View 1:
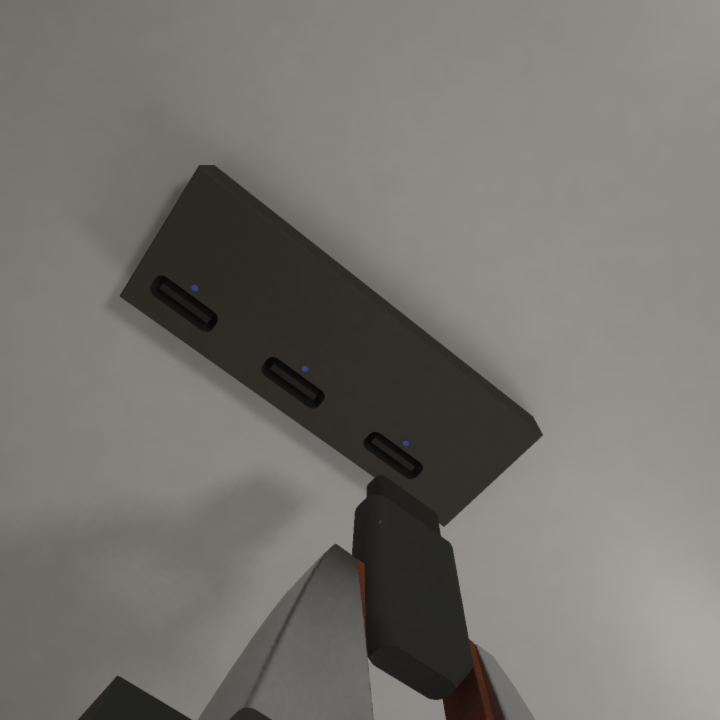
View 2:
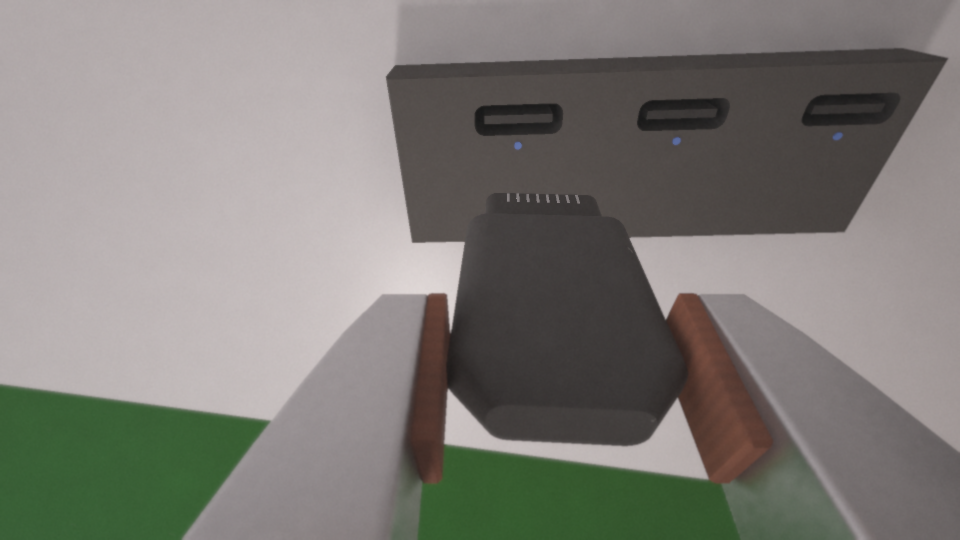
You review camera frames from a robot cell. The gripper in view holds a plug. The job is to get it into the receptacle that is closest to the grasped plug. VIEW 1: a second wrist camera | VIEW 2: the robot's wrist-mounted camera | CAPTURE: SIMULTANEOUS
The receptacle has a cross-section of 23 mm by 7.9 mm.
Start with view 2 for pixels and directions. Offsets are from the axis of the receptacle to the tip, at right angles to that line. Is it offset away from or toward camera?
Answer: Away

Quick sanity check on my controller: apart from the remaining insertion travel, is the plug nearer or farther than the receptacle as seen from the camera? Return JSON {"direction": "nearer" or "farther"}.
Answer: {"direction": "farther"}

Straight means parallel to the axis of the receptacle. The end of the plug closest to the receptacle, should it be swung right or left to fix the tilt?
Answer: It should be swung left.

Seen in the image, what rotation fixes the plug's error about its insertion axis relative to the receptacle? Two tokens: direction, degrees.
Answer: anticlockwise 2

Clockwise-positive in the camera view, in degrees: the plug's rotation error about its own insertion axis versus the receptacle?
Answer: 2°

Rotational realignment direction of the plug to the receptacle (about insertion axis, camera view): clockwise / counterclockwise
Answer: counterclockwise
